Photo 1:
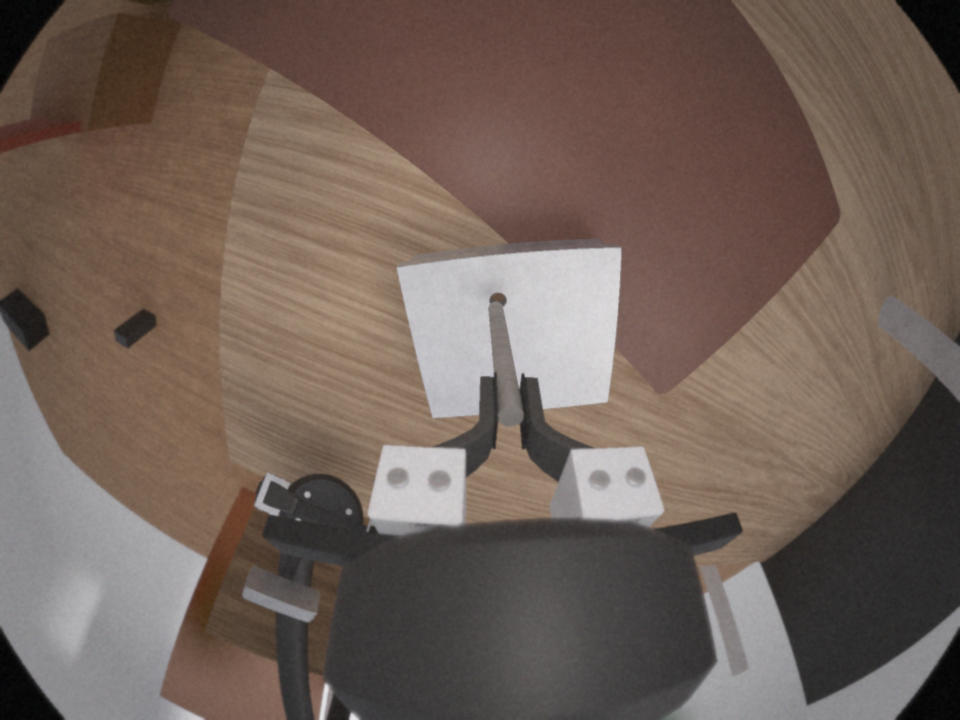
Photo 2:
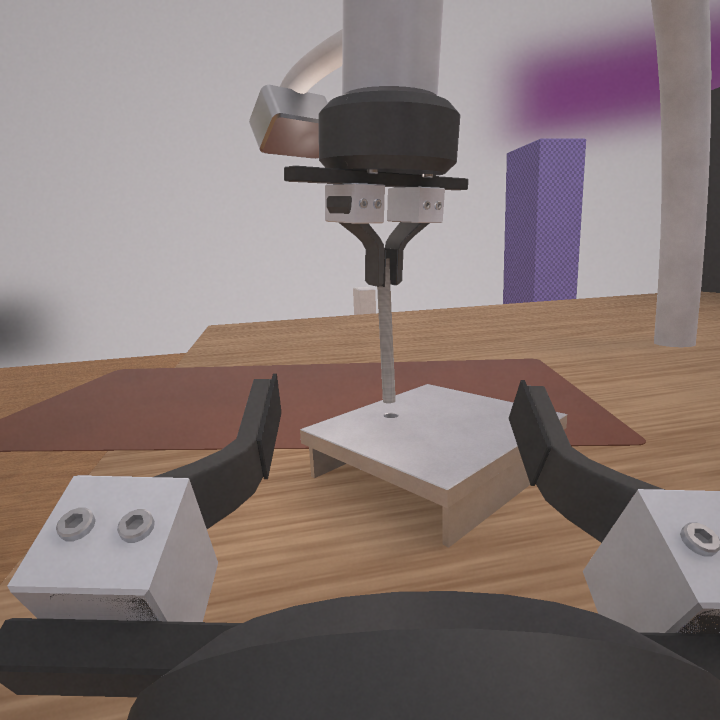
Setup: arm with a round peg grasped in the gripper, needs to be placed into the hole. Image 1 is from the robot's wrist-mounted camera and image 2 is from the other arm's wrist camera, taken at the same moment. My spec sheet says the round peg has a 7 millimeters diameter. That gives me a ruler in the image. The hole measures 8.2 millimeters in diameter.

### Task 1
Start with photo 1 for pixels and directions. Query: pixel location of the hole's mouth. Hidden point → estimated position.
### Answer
(498, 300)
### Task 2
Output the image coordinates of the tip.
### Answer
(495, 308)
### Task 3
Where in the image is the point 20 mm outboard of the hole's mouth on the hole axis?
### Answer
(499, 318)
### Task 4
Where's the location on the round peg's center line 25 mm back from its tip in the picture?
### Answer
(499, 332)
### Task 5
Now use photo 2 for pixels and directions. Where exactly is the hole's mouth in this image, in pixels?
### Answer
(391, 415)
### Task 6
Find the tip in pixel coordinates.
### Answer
(389, 401)
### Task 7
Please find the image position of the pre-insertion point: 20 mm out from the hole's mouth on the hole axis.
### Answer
(390, 380)
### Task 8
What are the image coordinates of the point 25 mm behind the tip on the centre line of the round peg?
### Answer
(387, 356)
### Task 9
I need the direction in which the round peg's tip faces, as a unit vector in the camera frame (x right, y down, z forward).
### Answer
[0.06, 0.98, 0.18]
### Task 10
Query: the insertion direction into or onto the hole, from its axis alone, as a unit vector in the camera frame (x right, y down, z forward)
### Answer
[0.05, 0.97, 0.23]
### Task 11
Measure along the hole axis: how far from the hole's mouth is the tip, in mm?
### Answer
8.5 mm
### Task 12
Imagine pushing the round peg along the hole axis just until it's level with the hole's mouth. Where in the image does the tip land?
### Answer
(389, 416)
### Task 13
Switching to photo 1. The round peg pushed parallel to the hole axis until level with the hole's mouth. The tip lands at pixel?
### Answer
(495, 301)
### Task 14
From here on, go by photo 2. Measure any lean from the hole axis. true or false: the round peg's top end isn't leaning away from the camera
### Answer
false
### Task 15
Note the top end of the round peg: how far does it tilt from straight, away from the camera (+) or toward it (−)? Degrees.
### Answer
3°
